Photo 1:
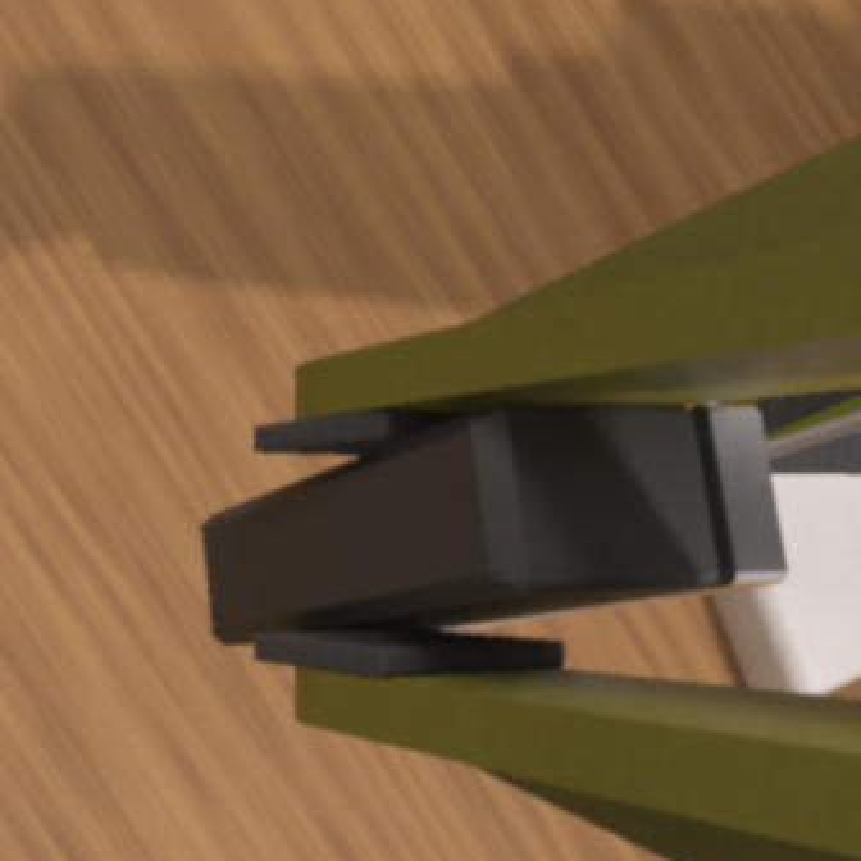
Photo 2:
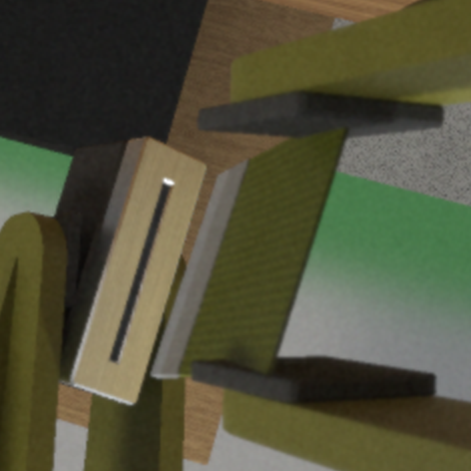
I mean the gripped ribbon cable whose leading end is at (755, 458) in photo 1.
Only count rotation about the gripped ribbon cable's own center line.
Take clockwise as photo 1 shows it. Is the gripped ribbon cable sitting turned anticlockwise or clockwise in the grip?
anticlockwise
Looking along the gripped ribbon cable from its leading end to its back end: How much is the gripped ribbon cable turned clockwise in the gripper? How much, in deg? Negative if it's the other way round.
-21
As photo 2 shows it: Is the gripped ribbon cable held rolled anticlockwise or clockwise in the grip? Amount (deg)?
clockwise, 21°
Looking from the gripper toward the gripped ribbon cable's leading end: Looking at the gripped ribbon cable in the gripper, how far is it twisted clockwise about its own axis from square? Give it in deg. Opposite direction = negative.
21
